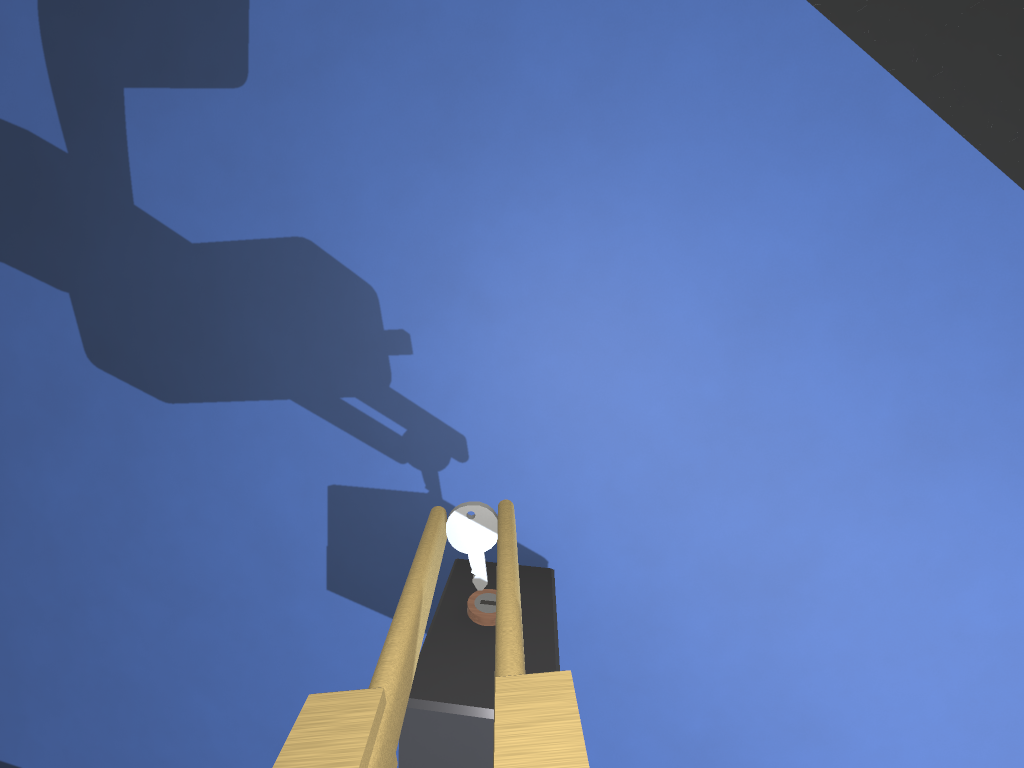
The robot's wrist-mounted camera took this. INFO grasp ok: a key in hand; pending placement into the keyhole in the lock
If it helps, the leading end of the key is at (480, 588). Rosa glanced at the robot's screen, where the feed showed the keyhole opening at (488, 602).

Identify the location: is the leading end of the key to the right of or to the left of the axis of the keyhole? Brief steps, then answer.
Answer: Tip at (480, 588), keyhole at (488, 602)
Gap along the axis ≈ 6.9 mm
Pushed straight in, it lands at (479, 602)
Its miss has a component of 9.0 px left
Scale that way ≈ 2.12 px/mm
Offset = 9.0 / 2.12 = 4.2 mm
=> Left
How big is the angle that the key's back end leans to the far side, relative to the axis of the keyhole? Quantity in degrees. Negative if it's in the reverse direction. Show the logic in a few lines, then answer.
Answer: If it were straight, the key would be seen about 55° from end-on
It's seen about 52° from end-on
Its back end leans 55 - 52 = 3° to the near side, so its tip points to the far side
=> -3
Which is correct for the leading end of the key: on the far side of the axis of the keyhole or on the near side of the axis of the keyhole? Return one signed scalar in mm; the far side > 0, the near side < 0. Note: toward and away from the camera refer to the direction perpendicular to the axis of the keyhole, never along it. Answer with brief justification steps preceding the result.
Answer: Tip at (480, 588), keyhole at (488, 602)
Gap along the axis ≈ 6.9 mm
Pushed straight in, it lands at (479, 602)
Its miss has a component of 0.4 px to the far side
Scale that way ≈ 1.47 px/mm
Offset = 0.4 / 1.47 = 0.3 mm
=> 0.3
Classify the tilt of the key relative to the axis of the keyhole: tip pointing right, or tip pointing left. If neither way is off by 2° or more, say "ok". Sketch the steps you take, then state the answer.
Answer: Tip at (480, 588)
30 mm back along its center line: (473, 530)
If it were straight, that would be at (483, 528)
The difference has a component of 10.0 px left
At about 2.19 px/mm, that's 10.0 / 2.19 = 4.6 mm
Its back end leans asin(4.6 / 30) = 9° that way, so its tip points right
=> Right
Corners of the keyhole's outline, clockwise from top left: (481, 599), (497, 601), (496, 605), (480, 603)
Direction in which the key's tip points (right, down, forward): [0.10, 0.98, 0.18]
